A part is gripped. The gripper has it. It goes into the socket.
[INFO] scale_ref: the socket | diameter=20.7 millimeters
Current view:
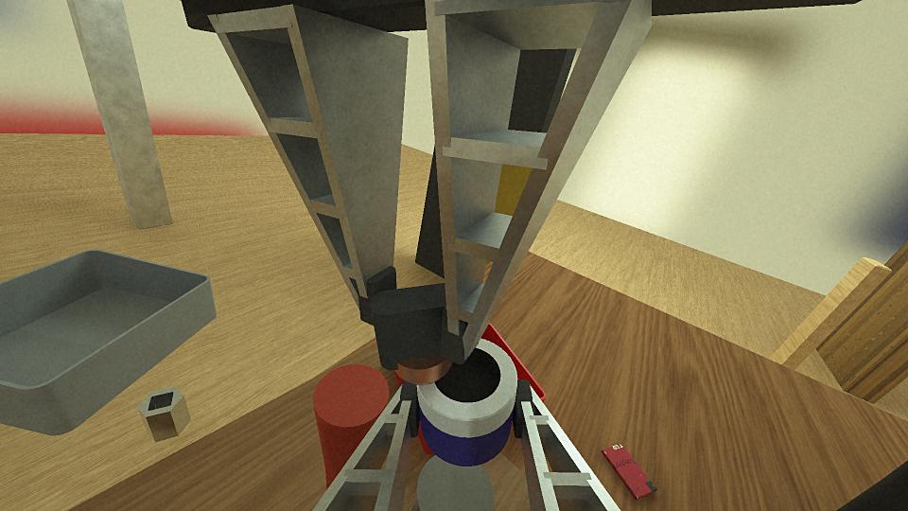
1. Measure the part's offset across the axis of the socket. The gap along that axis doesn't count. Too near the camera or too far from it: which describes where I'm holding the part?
Too far from it.
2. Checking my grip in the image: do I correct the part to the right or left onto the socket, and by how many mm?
Right, 13.1 mm
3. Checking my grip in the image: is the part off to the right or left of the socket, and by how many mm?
Left, 13.1 mm
